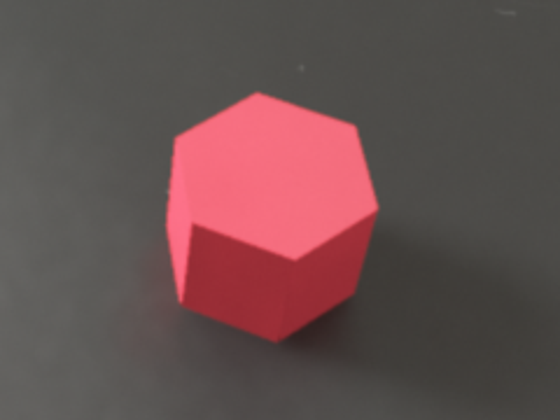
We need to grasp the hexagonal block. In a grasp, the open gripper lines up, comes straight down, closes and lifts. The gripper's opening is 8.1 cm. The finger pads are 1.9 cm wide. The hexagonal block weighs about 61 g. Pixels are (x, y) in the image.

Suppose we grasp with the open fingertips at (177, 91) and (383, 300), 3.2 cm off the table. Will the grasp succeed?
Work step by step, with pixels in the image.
Way in: clear.
The fingers overlap it by 0.5 cm from their tips.
Width at the pads: 4.5 cm
Once gripped, the pads press on it head-on.
Weight: about 61 g
Center of mass: (266, 217), 0.1 cm horizontally from the middle of where it's gripped
The pads can hold that.
Answer: Yes
